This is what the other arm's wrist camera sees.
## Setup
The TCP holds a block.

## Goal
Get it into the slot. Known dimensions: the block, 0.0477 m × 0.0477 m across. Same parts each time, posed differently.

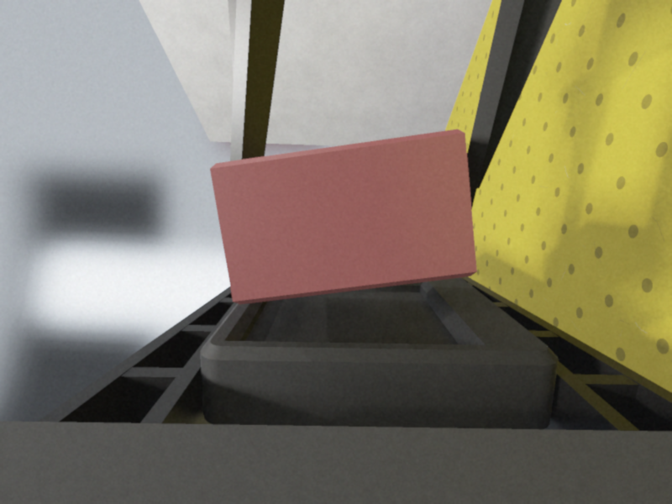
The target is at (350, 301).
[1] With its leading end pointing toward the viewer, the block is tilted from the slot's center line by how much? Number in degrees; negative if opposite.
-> 3
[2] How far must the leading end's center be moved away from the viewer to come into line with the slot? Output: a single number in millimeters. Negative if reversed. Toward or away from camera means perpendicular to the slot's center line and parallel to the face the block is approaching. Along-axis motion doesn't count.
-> 3.6
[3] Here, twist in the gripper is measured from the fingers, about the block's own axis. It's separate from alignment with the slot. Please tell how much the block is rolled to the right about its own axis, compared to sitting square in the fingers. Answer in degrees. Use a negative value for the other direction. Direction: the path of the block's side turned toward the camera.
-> 18
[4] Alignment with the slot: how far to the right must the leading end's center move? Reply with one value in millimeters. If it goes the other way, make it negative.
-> -0.4
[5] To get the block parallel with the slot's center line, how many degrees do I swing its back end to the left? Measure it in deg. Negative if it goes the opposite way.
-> -9
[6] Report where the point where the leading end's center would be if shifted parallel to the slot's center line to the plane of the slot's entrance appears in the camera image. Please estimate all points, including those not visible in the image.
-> (351, 306)
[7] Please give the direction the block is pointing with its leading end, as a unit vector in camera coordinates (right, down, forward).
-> [0.13, 0.98, 0.13]

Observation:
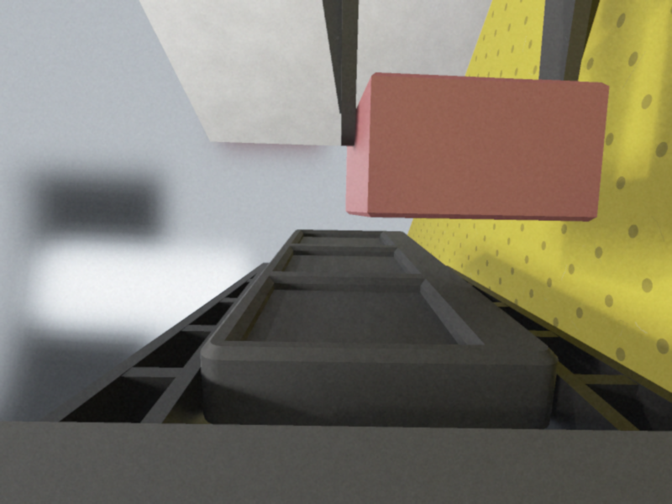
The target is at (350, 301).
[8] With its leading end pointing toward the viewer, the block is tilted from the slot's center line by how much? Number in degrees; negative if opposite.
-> 4
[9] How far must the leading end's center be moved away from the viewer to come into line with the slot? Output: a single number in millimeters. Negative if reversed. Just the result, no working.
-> -5.8
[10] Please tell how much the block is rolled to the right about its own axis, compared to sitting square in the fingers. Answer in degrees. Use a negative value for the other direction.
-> 4
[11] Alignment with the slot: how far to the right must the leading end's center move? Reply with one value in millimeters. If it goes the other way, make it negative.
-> -23.6
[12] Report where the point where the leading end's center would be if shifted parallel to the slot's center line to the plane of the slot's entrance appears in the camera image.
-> (437, 301)
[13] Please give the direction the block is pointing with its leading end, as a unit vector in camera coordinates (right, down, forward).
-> [-0.02, 0.99, 0.11]

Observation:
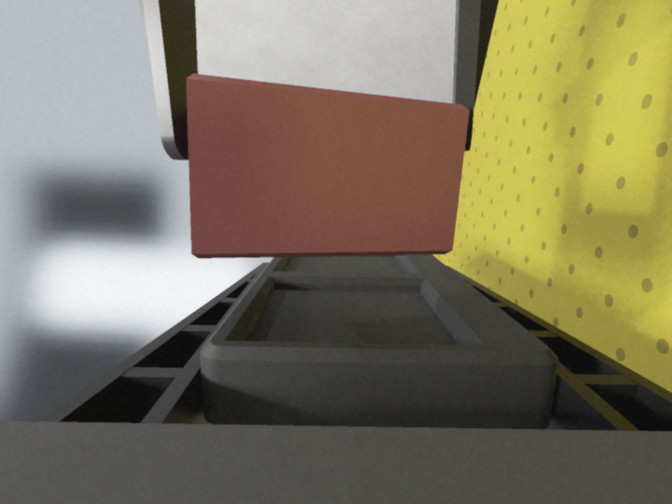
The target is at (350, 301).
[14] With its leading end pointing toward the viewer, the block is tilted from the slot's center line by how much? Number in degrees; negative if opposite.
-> -1
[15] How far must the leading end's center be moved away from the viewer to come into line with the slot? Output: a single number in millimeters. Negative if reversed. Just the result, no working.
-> 9.8
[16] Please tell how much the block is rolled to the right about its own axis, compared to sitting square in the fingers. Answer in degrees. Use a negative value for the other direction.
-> 31
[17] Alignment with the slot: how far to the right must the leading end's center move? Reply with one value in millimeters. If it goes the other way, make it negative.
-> 11.3
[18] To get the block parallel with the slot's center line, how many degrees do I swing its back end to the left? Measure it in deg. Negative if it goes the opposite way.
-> 2
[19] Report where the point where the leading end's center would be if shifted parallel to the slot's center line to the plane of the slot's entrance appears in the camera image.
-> (305, 313)
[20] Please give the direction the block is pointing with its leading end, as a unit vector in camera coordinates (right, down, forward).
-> [-0.05, 0.98, 0.21]

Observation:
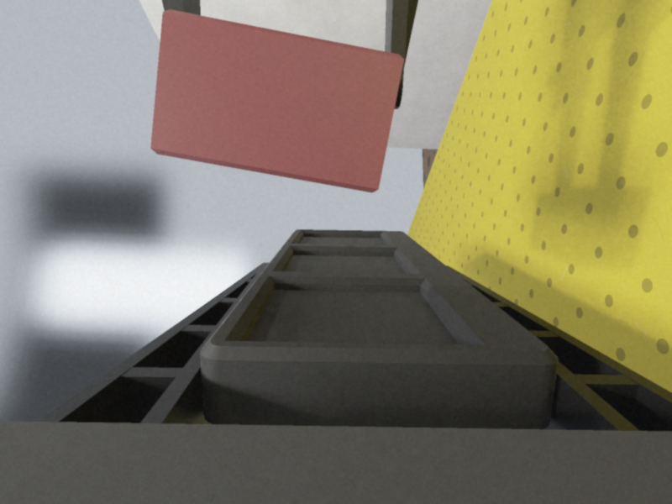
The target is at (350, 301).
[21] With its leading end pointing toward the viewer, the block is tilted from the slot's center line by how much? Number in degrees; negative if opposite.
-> 0
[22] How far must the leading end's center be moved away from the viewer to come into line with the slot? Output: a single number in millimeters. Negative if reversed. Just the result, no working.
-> -7.0
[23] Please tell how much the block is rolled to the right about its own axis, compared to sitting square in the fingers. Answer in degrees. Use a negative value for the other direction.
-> 0
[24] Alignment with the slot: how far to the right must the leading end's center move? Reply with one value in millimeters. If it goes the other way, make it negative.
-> 19.0
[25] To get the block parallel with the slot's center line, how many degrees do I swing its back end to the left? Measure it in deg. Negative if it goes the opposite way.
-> 9
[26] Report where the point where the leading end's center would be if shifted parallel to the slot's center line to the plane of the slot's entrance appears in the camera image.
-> (281, 293)
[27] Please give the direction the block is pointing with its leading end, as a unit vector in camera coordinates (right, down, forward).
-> [-0.17, 0.97, 0.18]

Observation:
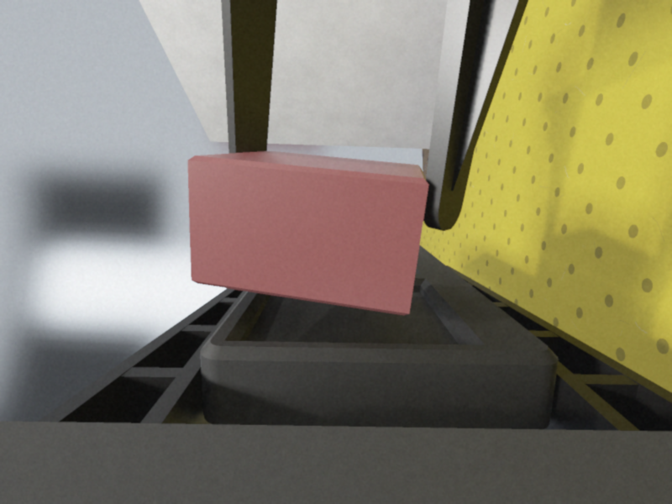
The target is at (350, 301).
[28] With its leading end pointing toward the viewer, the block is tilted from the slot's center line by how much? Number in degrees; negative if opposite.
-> -6
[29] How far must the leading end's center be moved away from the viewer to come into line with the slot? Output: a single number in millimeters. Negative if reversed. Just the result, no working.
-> -2.0
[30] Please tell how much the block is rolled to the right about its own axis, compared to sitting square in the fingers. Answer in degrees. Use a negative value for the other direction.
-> 31
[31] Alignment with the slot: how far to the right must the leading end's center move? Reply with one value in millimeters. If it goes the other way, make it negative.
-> 8.3
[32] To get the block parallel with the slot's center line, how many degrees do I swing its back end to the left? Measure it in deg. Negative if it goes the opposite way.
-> 4
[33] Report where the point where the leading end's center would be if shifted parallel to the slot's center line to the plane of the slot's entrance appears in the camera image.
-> (319, 298)
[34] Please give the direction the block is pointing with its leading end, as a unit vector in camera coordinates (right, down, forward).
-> [-0.08, 0.95, 0.29]

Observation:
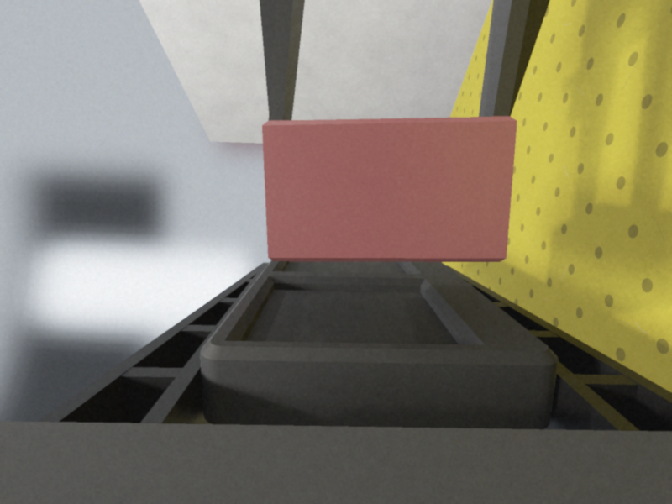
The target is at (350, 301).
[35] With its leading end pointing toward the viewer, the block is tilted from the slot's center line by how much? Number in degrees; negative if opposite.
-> 0
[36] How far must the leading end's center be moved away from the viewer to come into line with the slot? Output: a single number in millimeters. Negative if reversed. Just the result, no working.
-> -0.8
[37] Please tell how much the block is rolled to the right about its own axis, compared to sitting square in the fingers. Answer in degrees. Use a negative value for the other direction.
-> 0
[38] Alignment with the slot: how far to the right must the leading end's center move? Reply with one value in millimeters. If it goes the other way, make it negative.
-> -7.2
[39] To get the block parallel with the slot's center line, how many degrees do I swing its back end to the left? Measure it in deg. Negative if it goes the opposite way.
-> -2
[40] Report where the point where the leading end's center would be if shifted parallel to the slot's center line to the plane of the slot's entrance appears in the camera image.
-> (376, 301)
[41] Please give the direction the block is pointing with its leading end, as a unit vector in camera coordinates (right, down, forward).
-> [0.01, 0.98, 0.19]

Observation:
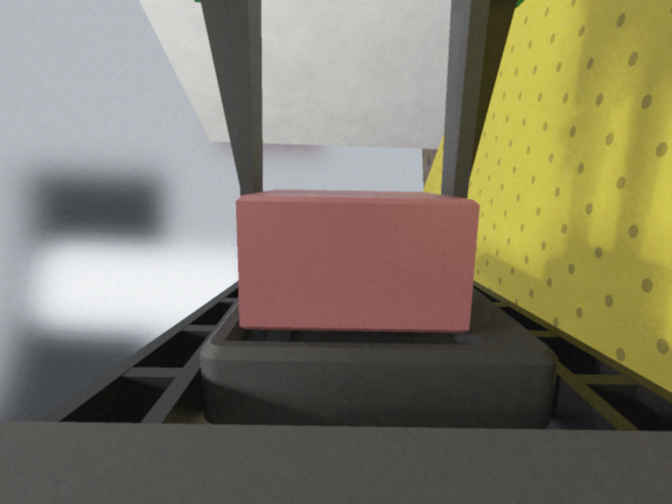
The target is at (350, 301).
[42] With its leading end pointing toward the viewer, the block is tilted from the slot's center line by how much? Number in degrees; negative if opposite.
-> 0
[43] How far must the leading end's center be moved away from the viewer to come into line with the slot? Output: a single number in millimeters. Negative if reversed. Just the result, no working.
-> 0.0
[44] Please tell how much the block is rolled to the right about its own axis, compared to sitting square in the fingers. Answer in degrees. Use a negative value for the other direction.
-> 0
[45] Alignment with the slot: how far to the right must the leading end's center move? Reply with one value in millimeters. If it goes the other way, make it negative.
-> 0.0
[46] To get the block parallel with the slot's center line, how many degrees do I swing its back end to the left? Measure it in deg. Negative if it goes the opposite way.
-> 0
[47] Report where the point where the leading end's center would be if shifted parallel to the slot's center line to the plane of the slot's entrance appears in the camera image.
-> (350, 301)
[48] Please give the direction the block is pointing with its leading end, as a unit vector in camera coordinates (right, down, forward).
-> [-0.02, 0.98, 0.19]

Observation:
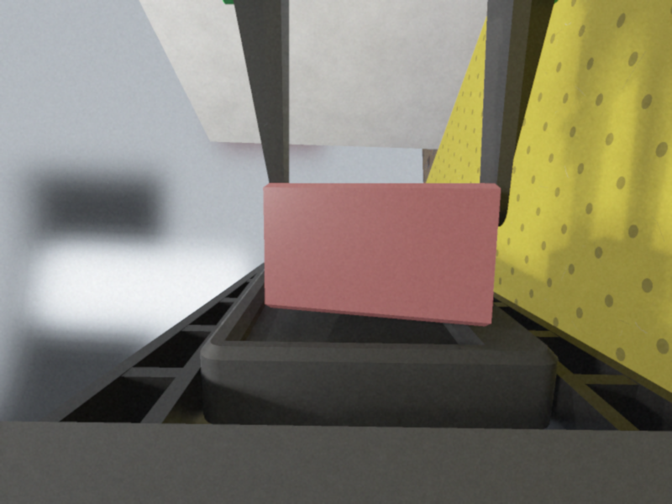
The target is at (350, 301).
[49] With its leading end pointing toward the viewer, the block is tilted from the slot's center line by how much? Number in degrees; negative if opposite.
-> 2
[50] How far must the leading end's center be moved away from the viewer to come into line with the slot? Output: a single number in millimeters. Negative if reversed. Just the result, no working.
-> -1.4
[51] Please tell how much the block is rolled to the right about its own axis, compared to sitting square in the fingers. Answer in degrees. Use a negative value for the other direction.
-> -15
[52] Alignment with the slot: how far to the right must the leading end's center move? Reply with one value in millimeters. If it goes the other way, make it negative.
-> -9.1
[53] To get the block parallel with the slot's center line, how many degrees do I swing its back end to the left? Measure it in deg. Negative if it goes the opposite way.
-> -1
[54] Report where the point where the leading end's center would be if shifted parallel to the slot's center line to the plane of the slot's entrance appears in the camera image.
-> (384, 301)
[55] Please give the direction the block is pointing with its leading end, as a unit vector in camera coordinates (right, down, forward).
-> [-0.01, 0.99, 0.14]
